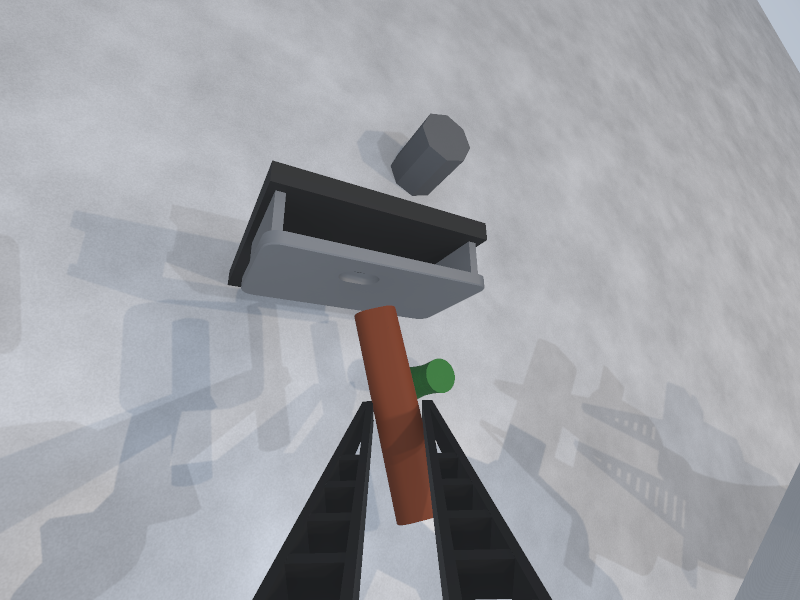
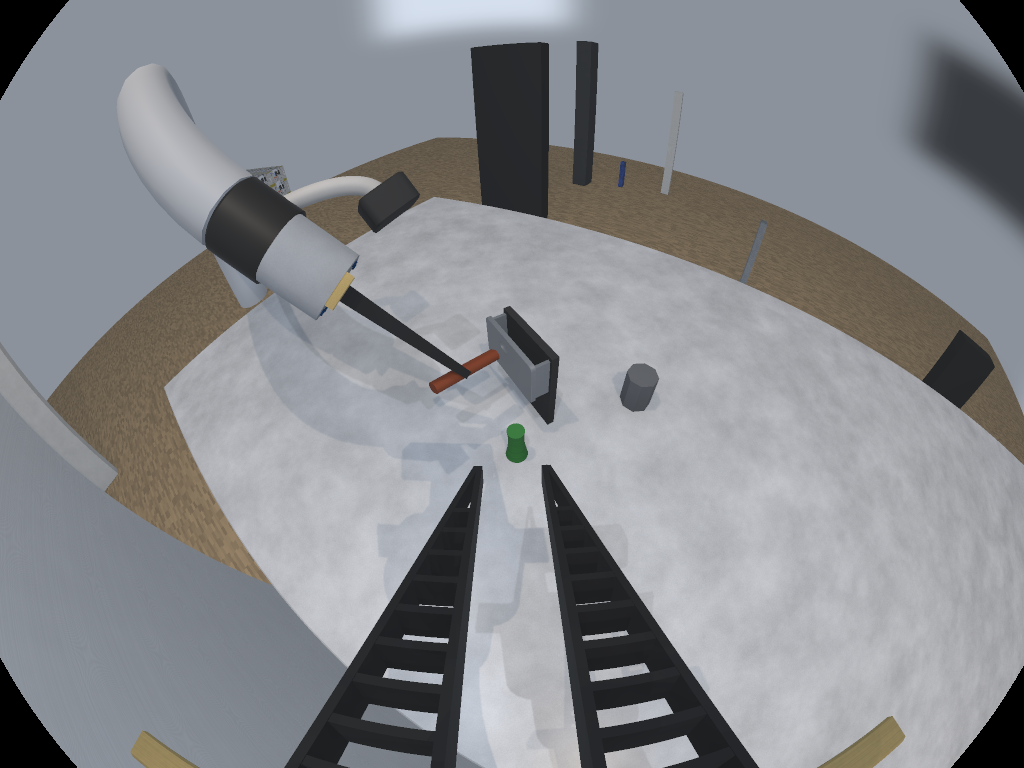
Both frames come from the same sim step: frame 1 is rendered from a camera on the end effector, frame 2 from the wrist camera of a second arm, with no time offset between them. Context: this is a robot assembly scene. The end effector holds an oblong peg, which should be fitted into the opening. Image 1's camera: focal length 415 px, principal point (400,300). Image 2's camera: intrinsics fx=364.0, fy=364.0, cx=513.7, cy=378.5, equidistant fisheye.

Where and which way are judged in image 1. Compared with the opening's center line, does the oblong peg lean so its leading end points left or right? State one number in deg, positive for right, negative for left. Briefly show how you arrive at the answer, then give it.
Leading end at (374,312)
50 mm back along its center line: (412,480)
If it were straight, that would be at (374,486)
The difference has a component of 38.5 px right
At about 3.63 px/mm, that's 38.5 / 3.63 = 10.6 mm
Its tail end leans asin(10.6 / 50) = 12° that way, so its leading end points left
=> -12

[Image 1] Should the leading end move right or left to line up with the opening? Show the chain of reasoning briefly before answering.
Leading end at (374,312), opening at (359,278)
Gap along the axis ≈ 11.3 mm
Pushed straight in, it lands at (375,278)
Its miss has a component of 16.0 px right
Scale that way ≈ 3.12 px/mm
Offset = 16.0 / 3.12 = 5.1 mm
=> Left

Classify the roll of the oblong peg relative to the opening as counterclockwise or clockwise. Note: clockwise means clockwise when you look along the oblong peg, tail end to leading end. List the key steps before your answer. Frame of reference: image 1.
Across its leading end, its midline runs from (354,316) to (395,307)
Matched to the opening, that would run from (356,313) to (392,311)
So it's rolled about 28° counterclockwise
=> Counterclockwise

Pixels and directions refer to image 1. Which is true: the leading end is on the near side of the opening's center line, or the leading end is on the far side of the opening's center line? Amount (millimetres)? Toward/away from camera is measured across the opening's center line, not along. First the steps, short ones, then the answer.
Image 1: leading end at (374,312), opening at (359,278)
Image 2: leading end at (494,354), opening at (503,347)
Let g be the gap along the axis, d the offset away from image 1's camera, and s the offset to the right in image 1
s ≈ 5.1 mm
In image 1 it looks 10.5 mm out along the axis: 0.92 g + 0.38 d - 0.01 s = 10.5
In image 2 it looks 2.3 mm across the axis (down is positive): 0.92 d + 0.39 s = 2.3
Solving: g = 11.3 mm, d = 0.3 mm
=> 0.3 mm to the far side

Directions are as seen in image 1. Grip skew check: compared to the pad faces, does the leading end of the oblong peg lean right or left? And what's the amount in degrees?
12° left

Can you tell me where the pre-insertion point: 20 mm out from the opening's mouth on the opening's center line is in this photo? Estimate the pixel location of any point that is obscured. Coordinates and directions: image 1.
(357,338)

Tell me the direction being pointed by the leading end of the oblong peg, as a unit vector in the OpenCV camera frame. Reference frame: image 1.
[-0.23, -0.92, 0.31]

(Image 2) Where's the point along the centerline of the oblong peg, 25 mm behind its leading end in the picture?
(469,367)

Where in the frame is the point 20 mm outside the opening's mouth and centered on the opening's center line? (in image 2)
(482,356)

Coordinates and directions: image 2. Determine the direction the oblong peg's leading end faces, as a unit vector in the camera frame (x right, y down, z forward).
[0.75, -0.46, 0.48]

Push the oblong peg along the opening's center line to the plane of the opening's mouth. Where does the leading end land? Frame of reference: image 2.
(506,349)

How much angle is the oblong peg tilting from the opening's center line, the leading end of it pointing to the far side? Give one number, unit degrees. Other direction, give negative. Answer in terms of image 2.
11

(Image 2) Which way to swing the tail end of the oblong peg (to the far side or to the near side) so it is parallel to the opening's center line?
Far side

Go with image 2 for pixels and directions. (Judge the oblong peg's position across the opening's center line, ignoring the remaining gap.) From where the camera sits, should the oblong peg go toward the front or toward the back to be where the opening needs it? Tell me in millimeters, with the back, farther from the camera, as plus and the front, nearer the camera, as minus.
+4.6 mm

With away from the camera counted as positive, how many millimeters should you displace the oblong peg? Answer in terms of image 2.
4.6 mm
